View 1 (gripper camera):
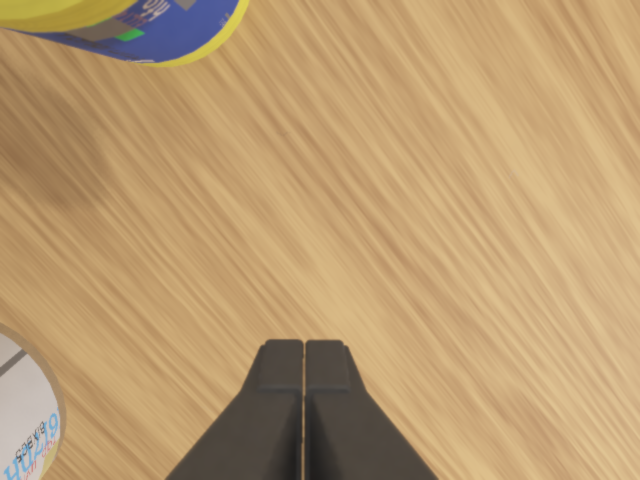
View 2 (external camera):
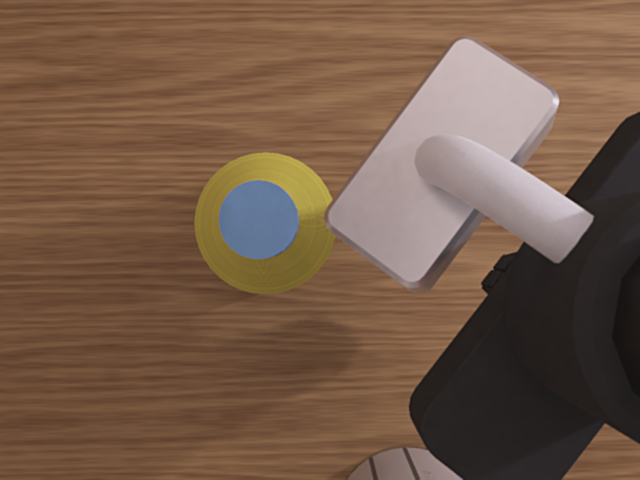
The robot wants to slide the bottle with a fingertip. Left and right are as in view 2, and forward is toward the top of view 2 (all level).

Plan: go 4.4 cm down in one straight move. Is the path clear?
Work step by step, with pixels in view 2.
Path of the gripper's tip: (514, 286) to (491, 282)
Height above the table: 6.3 cm to 1.9 cm
Nothing is in the way.
Answer: Yes
